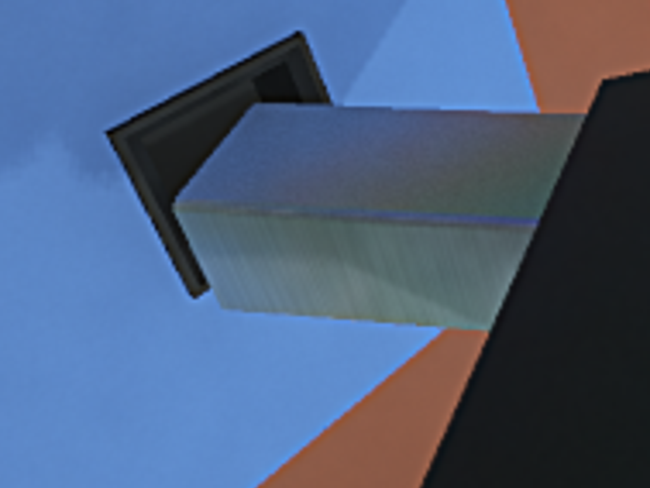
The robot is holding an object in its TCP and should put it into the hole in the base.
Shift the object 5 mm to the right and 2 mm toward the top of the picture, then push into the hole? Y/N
No. Tilt the object's tail end 32 degrees to the left, pivoting on its tip. Roll it 4 degrees clockwise, as seen from its tail end. Then make that move, and guide it straight in.
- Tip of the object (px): (242, 203)
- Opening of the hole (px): (250, 162)
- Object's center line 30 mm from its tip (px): (451, 215)
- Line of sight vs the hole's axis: 30 degrees
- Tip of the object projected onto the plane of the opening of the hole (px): (219, 188)
